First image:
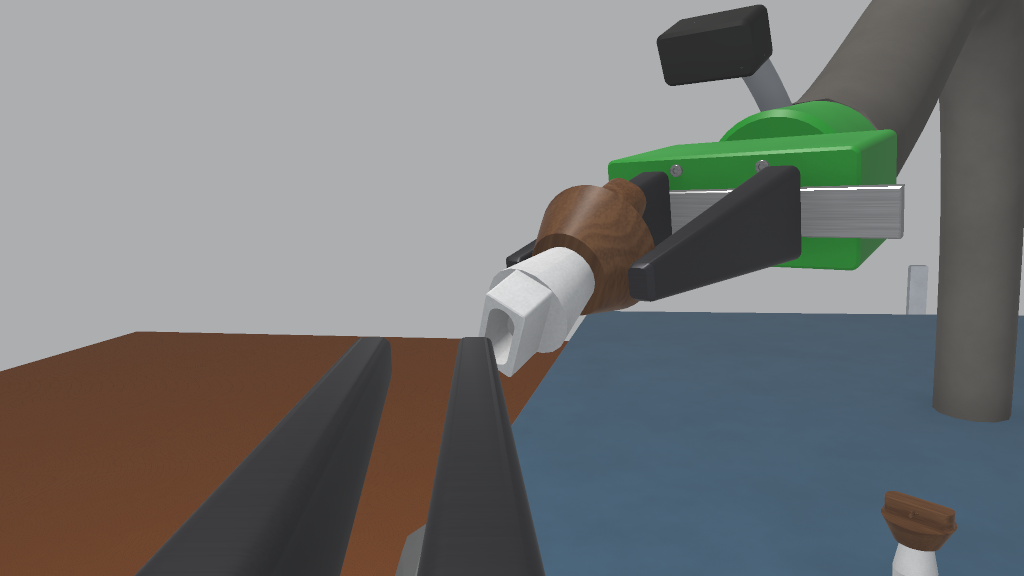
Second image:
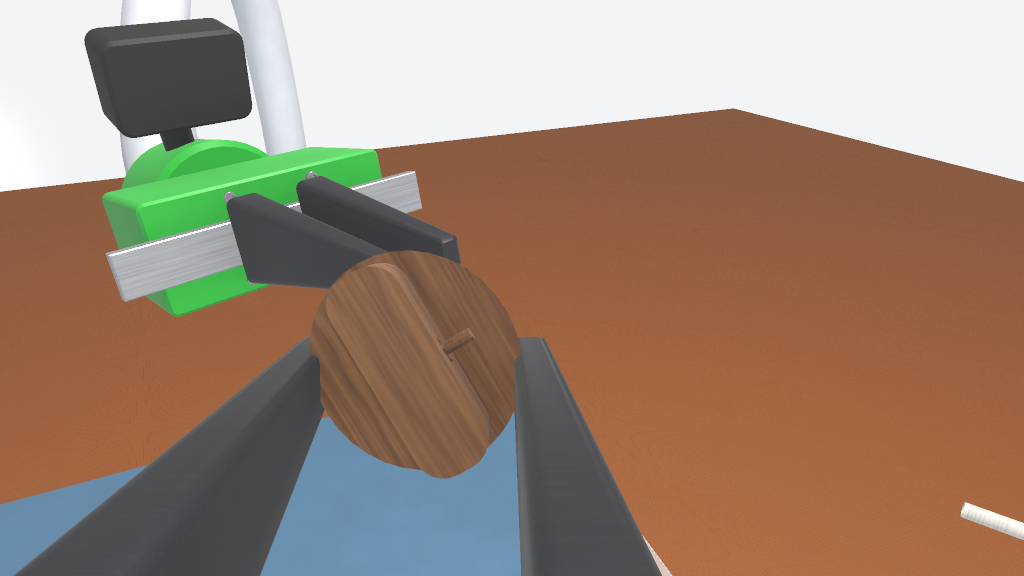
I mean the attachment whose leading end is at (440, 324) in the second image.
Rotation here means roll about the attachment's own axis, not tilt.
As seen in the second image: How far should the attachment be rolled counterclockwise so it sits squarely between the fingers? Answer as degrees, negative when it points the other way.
-30
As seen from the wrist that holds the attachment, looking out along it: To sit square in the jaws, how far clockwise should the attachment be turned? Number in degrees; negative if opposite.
+30
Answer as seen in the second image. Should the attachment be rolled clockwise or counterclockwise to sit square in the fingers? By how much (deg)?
Clockwise, 30°
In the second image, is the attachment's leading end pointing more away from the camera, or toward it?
Away
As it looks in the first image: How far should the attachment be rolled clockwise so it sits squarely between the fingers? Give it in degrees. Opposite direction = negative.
-30
